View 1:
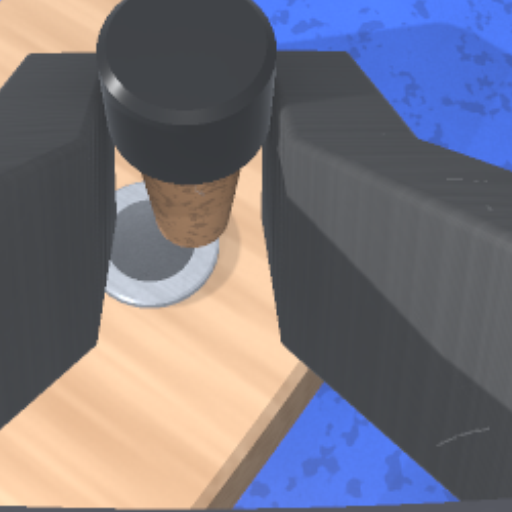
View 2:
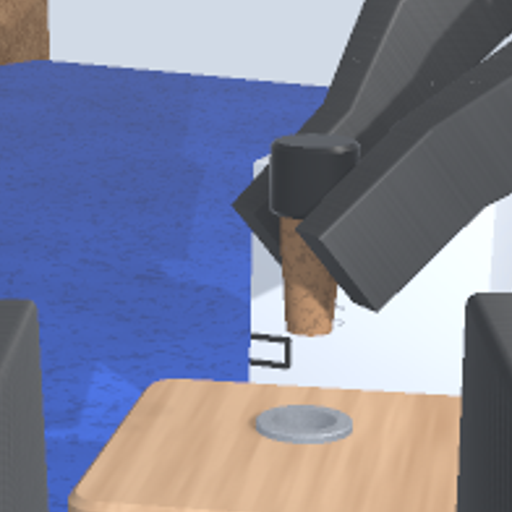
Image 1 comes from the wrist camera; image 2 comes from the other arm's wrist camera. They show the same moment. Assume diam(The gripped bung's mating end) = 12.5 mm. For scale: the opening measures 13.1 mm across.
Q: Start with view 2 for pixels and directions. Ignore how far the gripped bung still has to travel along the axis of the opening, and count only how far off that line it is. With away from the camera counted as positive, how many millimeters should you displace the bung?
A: -7.4 mm

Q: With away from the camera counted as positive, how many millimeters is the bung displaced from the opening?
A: 7.4 mm

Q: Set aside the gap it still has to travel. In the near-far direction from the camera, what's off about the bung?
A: It's too far from the camera.
